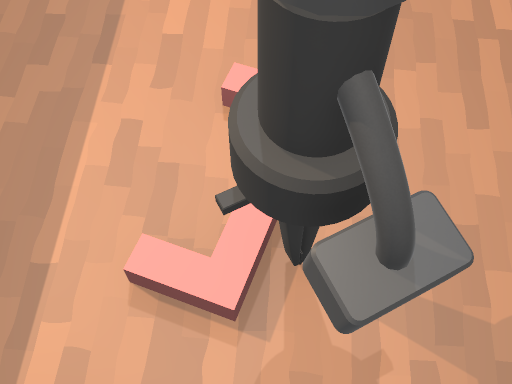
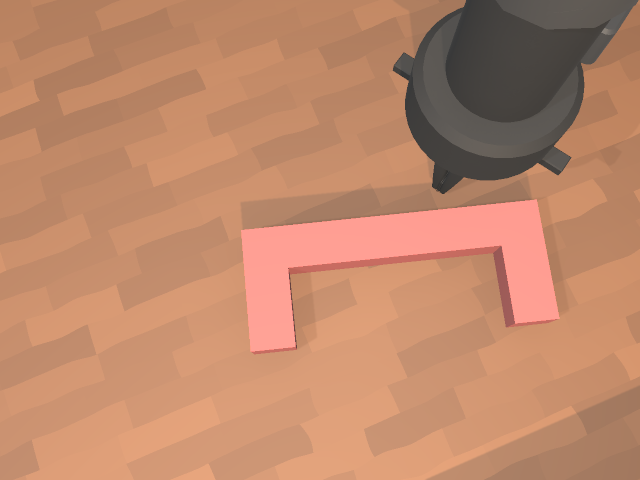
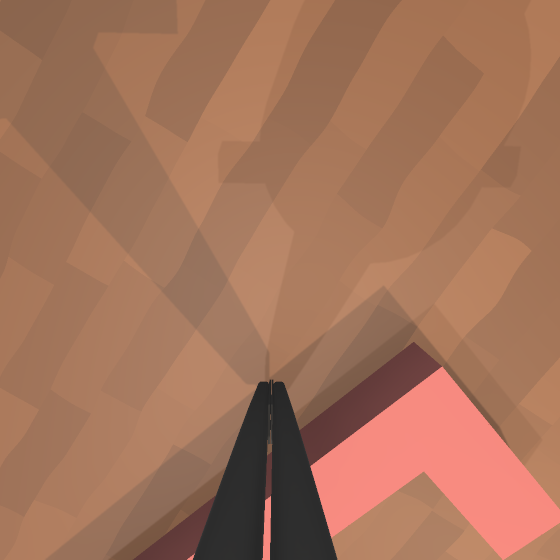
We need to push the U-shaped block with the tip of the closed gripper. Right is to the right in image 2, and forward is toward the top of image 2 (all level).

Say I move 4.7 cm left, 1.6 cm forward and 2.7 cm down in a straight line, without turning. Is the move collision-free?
No
